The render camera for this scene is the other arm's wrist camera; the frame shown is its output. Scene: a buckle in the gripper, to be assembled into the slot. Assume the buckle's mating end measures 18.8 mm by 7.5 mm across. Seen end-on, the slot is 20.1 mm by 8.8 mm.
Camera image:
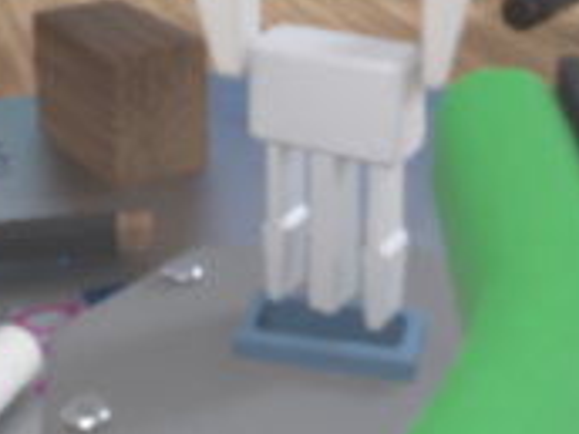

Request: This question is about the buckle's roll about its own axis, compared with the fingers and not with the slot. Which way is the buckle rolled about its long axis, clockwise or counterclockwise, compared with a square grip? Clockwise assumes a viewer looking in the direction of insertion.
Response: Clockwise
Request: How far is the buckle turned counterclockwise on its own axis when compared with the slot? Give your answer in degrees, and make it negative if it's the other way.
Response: -15
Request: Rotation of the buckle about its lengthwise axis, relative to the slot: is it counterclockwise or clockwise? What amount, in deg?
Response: Clockwise, 15°
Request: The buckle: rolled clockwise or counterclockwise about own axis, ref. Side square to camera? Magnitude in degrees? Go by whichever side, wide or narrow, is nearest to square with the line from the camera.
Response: Clockwise, 27°
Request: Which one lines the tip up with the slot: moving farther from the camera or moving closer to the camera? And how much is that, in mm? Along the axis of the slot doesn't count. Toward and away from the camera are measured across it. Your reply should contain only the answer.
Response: Closer, 5 mm
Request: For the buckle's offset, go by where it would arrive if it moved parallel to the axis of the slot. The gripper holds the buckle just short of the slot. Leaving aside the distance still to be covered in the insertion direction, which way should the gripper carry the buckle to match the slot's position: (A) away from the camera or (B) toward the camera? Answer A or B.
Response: B
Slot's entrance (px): (331, 321)
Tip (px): (333, 300)
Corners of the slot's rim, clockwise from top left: (267, 295), (410, 314), (401, 350), (250, 329)
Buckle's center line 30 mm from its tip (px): (335, 94)
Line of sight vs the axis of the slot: 59°
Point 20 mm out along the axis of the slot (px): (332, 182)
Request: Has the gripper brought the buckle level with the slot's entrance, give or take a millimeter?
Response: Yes
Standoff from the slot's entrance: 0 mm
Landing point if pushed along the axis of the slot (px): (333, 303)
